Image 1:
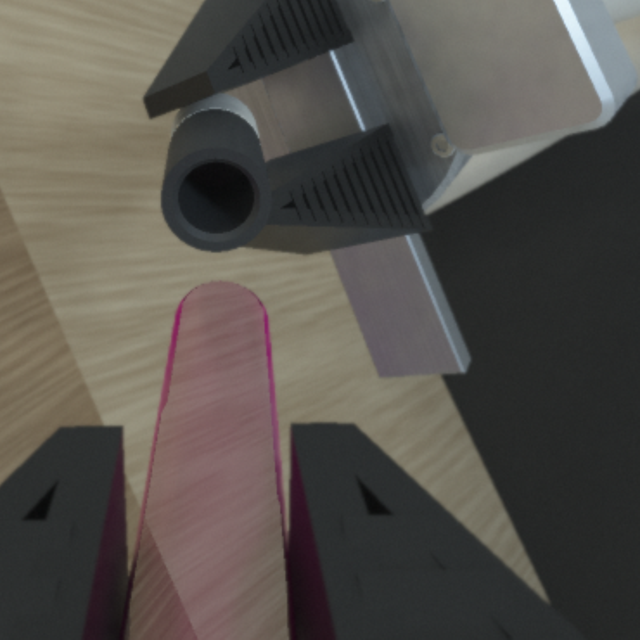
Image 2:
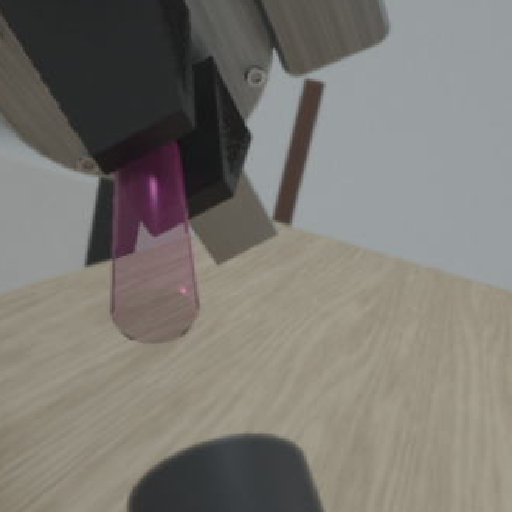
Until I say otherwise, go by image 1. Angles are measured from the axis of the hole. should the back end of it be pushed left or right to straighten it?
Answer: right
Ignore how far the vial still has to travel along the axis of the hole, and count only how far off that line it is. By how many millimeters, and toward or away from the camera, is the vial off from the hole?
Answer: 3 mm away from the camera.
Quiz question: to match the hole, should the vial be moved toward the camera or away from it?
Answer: Toward it
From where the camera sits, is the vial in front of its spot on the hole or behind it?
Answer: behind
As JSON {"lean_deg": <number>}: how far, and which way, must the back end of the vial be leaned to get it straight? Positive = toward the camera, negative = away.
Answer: {"lean_deg": -4}
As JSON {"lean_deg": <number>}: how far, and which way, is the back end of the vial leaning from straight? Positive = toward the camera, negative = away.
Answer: {"lean_deg": 4}
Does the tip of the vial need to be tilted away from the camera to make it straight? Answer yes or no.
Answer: no
